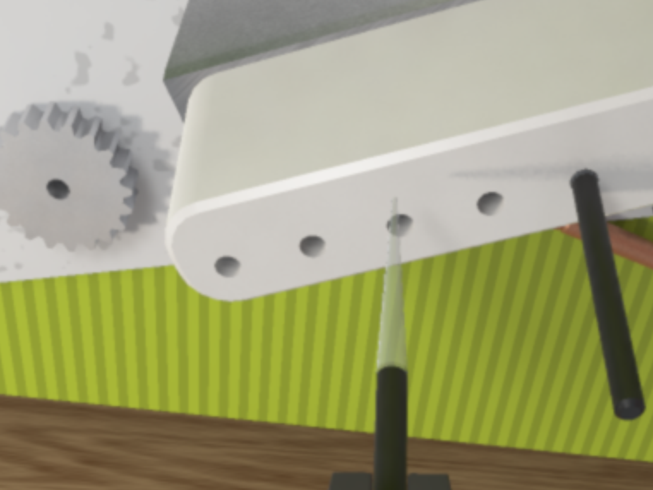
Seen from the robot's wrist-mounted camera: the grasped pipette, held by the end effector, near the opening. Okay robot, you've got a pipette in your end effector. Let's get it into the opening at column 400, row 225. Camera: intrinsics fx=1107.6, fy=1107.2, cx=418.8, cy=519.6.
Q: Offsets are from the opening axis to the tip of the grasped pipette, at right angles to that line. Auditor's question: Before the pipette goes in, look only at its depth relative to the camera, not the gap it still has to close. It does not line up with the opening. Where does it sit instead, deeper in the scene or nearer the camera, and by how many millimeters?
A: Nearer the camera, 12.2 mm

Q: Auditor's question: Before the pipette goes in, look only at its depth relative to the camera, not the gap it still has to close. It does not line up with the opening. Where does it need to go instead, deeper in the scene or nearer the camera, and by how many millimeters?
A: Deeper in the scene, 12.2 mm

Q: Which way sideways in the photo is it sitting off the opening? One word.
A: left
